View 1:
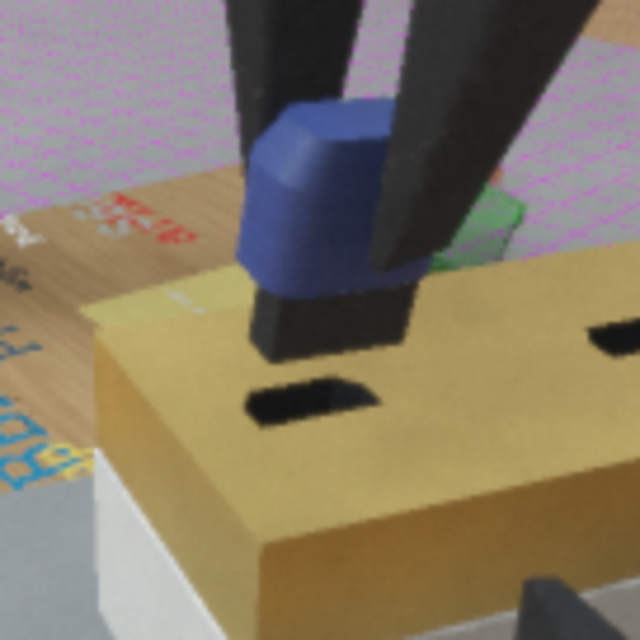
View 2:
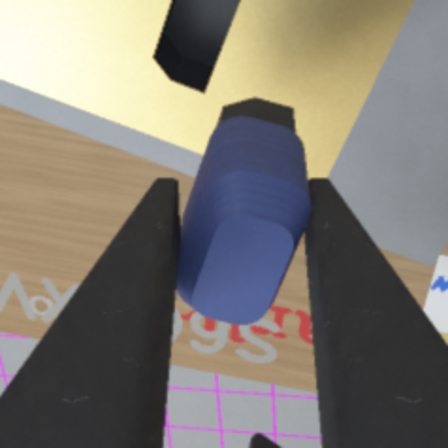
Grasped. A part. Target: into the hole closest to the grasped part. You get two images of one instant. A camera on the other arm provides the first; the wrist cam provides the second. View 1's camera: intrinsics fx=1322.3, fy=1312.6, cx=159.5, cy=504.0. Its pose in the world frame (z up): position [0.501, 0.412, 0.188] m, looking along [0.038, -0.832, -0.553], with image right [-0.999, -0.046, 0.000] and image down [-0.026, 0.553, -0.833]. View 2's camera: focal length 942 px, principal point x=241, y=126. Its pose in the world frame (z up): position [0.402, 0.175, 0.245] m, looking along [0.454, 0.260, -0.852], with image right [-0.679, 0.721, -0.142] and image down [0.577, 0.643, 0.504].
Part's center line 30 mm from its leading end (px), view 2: x=241, y=250
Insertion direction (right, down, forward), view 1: [0.00, 0.83, 0.55]

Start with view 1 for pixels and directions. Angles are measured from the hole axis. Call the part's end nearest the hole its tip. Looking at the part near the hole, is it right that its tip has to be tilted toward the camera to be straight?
Yes

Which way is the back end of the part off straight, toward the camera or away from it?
Toward the camera, by 5°.
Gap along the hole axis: 21.8 mm
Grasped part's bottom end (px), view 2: x=241, y=150
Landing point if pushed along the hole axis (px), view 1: x=309, y=452
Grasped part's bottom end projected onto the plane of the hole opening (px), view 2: x=256, y=95

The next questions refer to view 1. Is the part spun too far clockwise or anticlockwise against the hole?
anticlockwise
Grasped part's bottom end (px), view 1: x=318, y=334
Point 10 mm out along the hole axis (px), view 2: x=183, y=56
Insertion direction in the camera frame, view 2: [0.14, -0.50, 0.85]
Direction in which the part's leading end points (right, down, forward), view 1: [-0.10, 0.77, 0.64]

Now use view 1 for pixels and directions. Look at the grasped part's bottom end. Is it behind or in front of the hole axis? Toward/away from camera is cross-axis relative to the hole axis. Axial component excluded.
In front

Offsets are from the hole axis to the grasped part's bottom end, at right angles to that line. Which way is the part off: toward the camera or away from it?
Toward the camera, 18.3 mm.
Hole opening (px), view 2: x=193, y=34
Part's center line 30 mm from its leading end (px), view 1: x=354, y=155
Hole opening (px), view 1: x=307, y=399

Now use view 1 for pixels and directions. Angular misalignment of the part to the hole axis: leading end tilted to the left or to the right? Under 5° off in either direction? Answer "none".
Left

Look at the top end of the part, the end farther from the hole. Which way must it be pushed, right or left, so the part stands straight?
Left
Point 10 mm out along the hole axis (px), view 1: x=310, y=348

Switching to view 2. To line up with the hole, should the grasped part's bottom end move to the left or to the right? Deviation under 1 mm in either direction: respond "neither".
Left

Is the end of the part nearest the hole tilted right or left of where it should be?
left

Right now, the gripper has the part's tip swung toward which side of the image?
Left
